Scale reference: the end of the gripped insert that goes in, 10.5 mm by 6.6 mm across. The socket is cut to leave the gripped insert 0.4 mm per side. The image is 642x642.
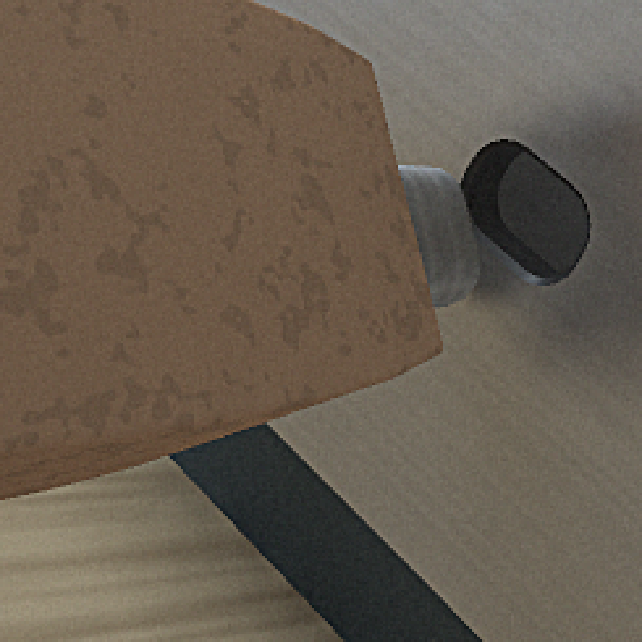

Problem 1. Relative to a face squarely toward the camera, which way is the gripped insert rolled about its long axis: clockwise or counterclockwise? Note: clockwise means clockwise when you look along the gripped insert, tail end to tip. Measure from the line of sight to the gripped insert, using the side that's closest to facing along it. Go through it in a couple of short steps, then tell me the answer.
Across its tip, its midline runs from (422, 174) to (455, 300)
Square to the camera, that would run from (438, 171) to (438, 303)
So it's rolled about 17° counterclockwise
Answer: Counterclockwise
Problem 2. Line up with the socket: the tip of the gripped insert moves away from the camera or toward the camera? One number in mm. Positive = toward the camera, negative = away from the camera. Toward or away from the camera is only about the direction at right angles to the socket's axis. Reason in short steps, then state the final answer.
Tip at (438, 237), socket at (523, 212)
Gap along the axis ≈ 2.5 mm
Pushed straight in, it lands at (459, 236)
Its miss has a component of 63.7 px away from the camera
Scale that way ≈ 10.78 px/mm
Offset = 63.7 / 10.78 = 5.9 mm
Answer: +5.9
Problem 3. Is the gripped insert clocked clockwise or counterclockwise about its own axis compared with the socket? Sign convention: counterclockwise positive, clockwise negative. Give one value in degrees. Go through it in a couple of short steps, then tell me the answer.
Across its tip, its midline runs from (422, 174) to (455, 300)
Matched to the socket, that would run from (395, 199) to (483, 276)
So it's rolled about 37° clockwise
Answer: -37
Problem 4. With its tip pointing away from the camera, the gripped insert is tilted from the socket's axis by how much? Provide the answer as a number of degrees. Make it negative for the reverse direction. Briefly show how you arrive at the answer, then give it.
If it were straight, the gripped insert would be seen about 39° from end-on
It's seen about 37° from end-on
Its tail end leans 39 - 37 = 2° toward the camera, so its tip points away from the camera
Answer: +2
